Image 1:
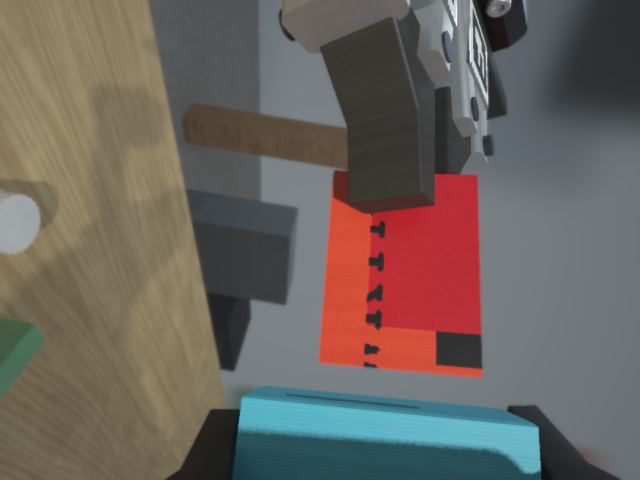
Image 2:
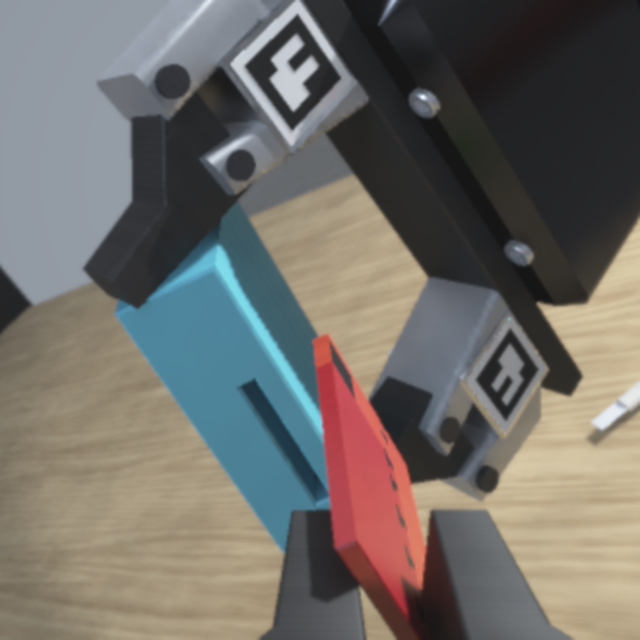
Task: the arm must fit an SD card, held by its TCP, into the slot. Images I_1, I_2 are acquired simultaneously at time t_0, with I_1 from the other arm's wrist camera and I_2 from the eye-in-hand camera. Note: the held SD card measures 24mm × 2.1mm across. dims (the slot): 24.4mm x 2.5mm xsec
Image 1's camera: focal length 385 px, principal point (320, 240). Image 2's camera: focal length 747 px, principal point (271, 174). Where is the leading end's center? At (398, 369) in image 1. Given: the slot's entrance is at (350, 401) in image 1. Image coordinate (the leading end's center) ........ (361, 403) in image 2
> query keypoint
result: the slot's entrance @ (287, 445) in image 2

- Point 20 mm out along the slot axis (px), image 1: (356, 292)
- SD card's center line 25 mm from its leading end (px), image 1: (402, 213)
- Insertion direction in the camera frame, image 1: [-0.08, 0.96, -0.25]
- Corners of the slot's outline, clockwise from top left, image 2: (239, 387), (255, 381), (331, 498), (316, 504)
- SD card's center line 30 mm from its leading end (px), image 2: (399, 611)
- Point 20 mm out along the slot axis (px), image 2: (291, 560)
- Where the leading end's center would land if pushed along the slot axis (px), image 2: (355, 371)
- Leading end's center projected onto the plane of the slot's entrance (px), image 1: (396, 420)
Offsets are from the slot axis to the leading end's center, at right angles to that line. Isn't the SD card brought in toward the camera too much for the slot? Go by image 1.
Yes
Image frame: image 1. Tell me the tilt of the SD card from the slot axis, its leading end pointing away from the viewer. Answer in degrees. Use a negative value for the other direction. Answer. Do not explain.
0
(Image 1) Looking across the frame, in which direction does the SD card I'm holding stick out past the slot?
To the right.
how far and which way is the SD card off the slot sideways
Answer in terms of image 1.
7.6 mm right
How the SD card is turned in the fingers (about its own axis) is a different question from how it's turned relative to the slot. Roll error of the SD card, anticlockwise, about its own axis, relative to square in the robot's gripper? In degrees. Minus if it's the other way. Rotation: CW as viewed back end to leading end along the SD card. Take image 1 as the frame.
28
